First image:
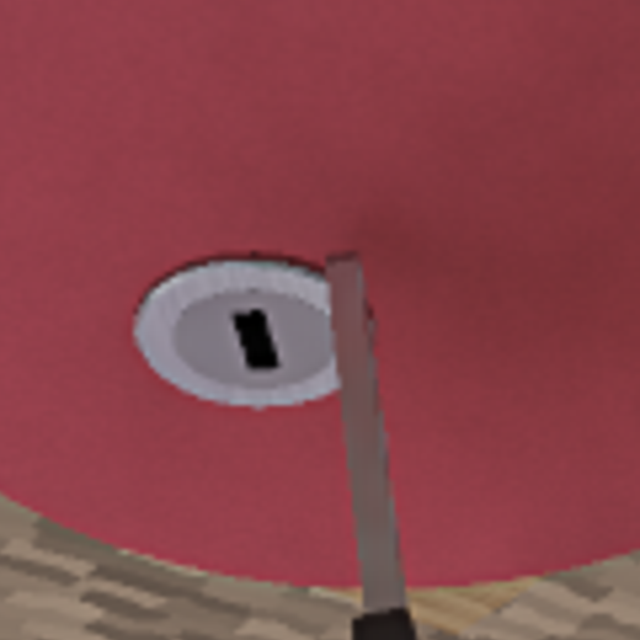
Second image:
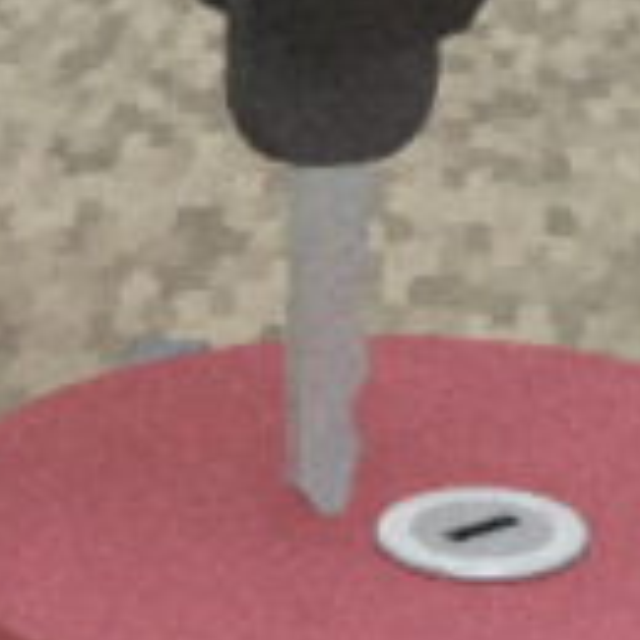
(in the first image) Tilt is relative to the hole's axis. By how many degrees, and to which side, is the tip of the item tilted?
8° to the left
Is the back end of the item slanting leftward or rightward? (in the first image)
It slants rightward.
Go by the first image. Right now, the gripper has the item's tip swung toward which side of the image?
Left
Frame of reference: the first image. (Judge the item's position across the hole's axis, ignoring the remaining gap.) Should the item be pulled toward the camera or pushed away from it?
pushed
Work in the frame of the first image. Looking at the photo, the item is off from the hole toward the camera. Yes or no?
Yes
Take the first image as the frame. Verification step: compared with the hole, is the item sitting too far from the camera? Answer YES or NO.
NO
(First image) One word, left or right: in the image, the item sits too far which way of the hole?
right
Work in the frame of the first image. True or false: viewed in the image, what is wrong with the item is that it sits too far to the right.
True
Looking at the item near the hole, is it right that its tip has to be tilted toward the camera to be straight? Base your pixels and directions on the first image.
No
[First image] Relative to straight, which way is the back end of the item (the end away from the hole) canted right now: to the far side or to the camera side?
Far side
